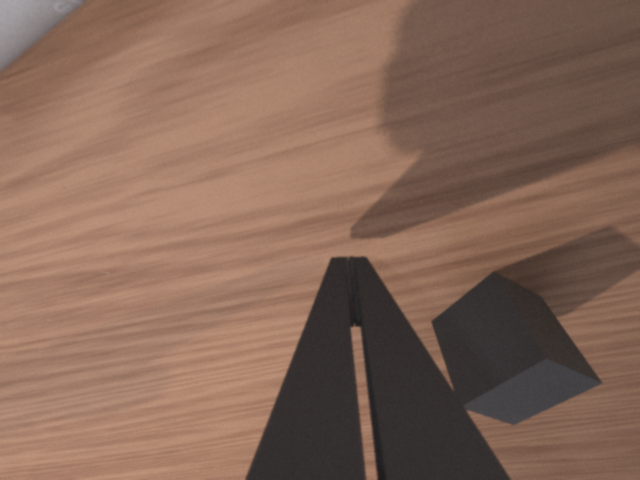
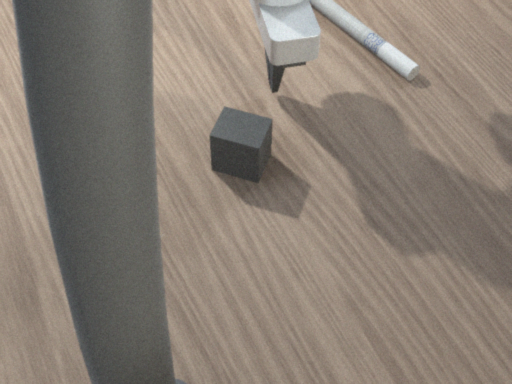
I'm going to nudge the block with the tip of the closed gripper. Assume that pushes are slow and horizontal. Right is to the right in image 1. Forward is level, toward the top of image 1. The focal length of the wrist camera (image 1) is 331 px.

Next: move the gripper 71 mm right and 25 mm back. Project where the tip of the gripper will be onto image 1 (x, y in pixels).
(501, 300)

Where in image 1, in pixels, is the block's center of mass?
(503, 347)

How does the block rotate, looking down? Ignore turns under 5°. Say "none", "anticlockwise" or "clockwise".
clockwise

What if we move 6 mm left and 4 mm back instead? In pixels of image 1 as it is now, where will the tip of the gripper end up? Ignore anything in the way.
(334, 268)

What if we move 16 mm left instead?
(308, 260)

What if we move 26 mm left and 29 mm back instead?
(287, 308)

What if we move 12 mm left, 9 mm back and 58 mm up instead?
(318, 419)

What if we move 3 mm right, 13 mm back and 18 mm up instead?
(357, 315)
